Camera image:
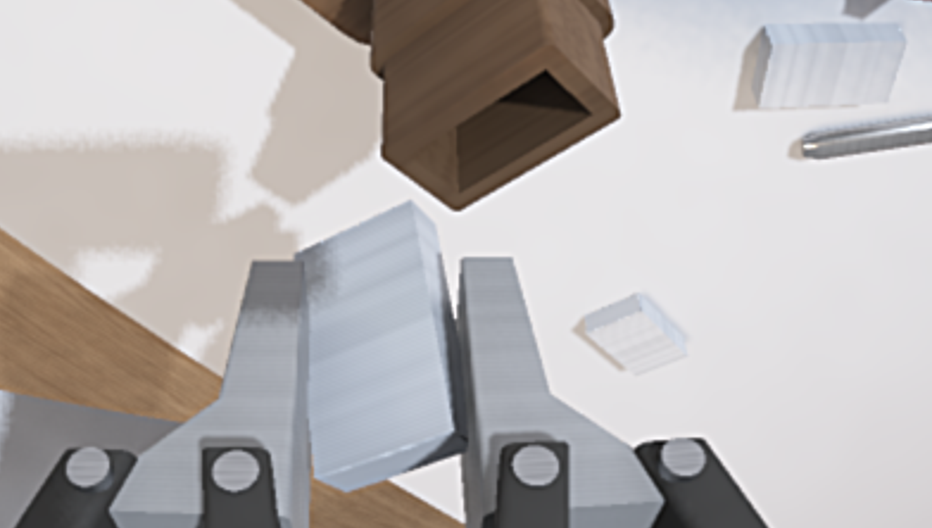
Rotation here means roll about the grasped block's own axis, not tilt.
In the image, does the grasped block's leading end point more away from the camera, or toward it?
away
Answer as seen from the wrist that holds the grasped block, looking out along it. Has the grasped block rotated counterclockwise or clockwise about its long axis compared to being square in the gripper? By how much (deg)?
counterclockwise, 30 degrees
